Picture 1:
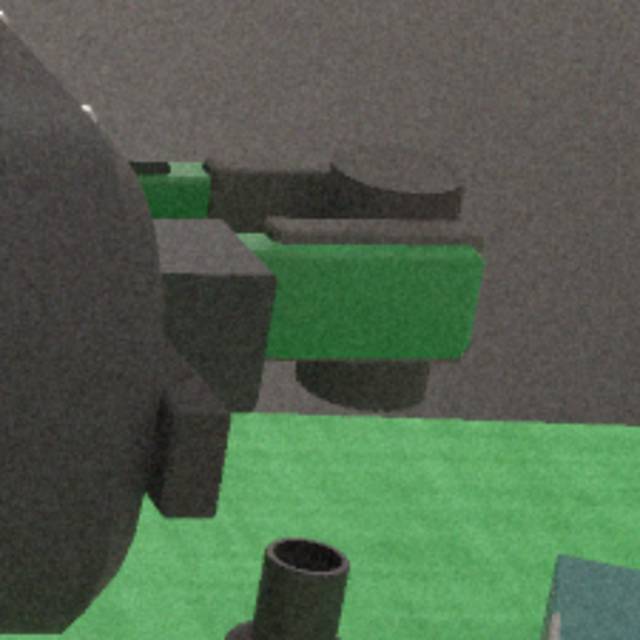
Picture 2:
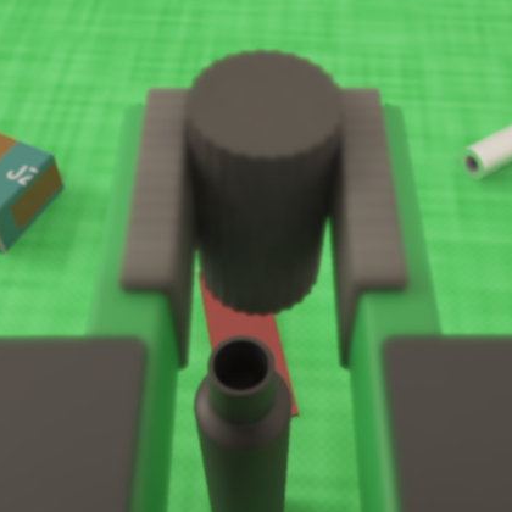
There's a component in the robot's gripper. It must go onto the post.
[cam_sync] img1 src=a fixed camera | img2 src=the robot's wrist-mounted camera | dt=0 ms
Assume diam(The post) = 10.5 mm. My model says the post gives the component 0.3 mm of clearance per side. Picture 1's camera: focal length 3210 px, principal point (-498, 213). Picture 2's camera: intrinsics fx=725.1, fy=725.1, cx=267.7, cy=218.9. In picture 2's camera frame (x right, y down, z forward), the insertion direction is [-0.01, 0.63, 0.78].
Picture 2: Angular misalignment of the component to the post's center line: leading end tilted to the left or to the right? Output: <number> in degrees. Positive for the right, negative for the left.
-1
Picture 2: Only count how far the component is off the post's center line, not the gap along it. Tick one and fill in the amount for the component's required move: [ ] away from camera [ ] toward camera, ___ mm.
Toward camera, 1 mm
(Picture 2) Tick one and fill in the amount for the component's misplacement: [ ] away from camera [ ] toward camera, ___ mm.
Away from camera, 1 mm
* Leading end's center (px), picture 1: (359, 383)
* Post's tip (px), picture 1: (307, 555)
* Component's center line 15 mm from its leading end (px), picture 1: (380, 270)
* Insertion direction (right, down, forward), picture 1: [-0.07, 0.93, 0.36]
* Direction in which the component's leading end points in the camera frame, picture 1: [-0.06, 0.92, 0.38]
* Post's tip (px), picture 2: (241, 364)
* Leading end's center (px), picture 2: (259, 263)
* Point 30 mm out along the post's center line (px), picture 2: (235, 247)
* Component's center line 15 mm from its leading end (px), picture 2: (262, 186)
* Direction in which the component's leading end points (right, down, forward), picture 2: [-0.03, 0.62, 0.79]
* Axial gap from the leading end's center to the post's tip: 25 mm
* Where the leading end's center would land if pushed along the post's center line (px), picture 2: (259, 356)
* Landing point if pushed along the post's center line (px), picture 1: (326, 566)
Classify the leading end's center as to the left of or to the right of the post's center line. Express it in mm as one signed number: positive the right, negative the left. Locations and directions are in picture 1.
2
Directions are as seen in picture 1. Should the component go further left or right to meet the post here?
left
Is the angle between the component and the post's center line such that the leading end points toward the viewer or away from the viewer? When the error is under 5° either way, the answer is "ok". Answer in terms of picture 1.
ok
